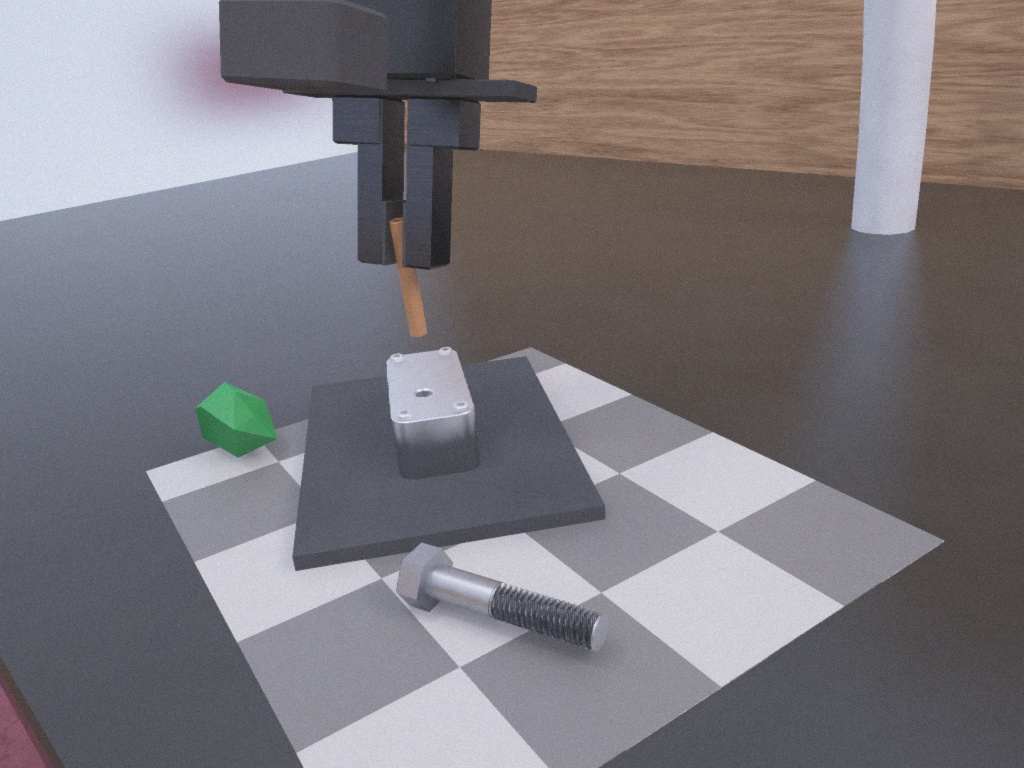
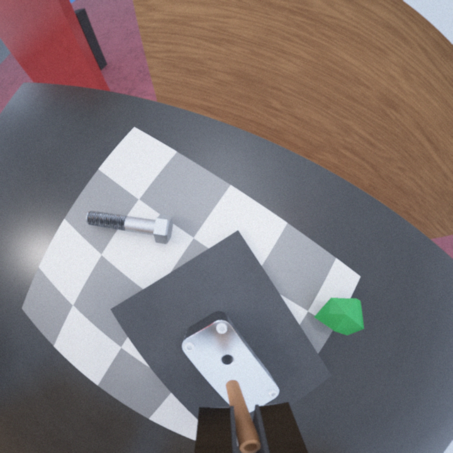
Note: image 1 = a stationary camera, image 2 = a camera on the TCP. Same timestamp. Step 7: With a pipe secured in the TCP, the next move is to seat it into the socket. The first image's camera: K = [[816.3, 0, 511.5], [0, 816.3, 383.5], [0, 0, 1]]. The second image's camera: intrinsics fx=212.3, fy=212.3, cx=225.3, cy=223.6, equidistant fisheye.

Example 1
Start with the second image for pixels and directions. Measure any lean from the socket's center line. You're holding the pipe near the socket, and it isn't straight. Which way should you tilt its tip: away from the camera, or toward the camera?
toward

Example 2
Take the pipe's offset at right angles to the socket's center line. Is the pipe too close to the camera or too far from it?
Too far

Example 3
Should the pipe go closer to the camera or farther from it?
Closer

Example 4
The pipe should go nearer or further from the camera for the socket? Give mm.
Nearer, 3 mm.
